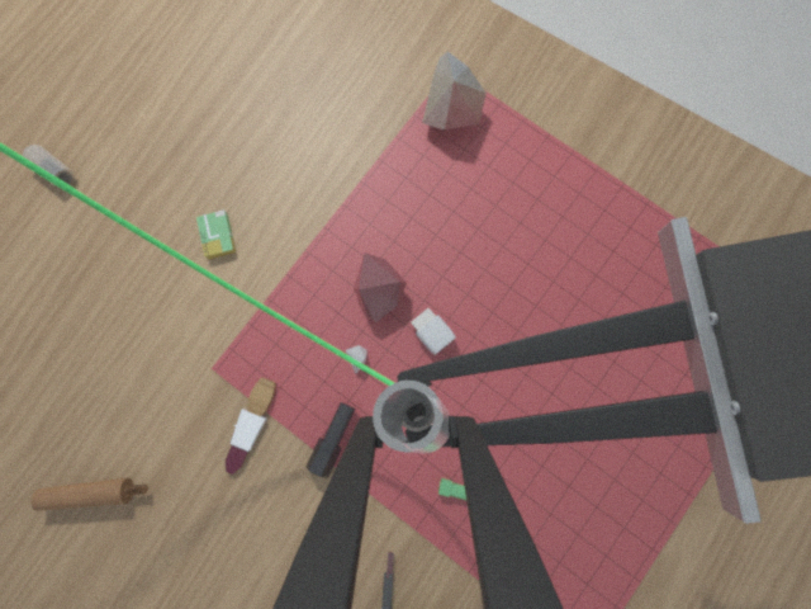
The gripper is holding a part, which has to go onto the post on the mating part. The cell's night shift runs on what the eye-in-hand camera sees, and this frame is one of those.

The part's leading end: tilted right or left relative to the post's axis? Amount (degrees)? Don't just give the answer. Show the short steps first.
Leading end at (423, 424)
30 mm back along its center line: (411, 417)
If it were straight, that would be at (421, 431)
The difference has a component of 10.0 px left
At about 3.34 px/mm, that's 10.0 / 3.34 = 3.0 mm
Its rear end leans asin(3.0 / 30) = 6° that way, so its leading end points right
Answer: Right, 6°
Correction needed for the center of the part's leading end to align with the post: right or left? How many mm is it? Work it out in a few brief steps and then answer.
Leading end at (423, 424), post at (415, 411)
Gap along the axis ≈ 2.9 mm
Pushed straight on, it lands at (423, 423)
Its miss has a component of 7.5 px right
Scale that way ≈ 2.74 px/mm
Offset = 7.5 / 2.74 = 2.7 mm
Answer: Left, 2.7 mm
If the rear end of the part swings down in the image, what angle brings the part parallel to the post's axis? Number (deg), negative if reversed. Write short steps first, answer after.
Leading end at (423, 424)
30 mm back along its center line: (411, 417)
If it were straight, that would be at (421, 431)
The difference has a component of 13.6 px up in the image
At about 3.42 px/mm, that's 13.6 / 3.42 = 4.0 mm
Its rear end leans asin(4.0 / 30) = 8° that way, so its leading end points down in the image
Answer: 8
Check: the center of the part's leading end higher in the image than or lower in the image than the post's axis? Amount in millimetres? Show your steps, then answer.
Leading end at (423, 424), post at (415, 411)
Gap along the axis ≈ 2.9 mm
Pushed straight on, it lands at (423, 423)
Its miss has a component of 12.3 px down in the image
Scale that way ≈ 2.8 px/mm
Offset = 12.3 / 2.8 = 4.4 mm
Answer: Lower, 4.4 mm
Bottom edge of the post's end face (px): (416, 427)
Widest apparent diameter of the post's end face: 32 px
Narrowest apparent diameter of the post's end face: 32 px
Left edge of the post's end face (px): (400, 411)
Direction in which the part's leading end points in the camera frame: [0.14, 0.27, 0.95]
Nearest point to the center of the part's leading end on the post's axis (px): (415, 411)
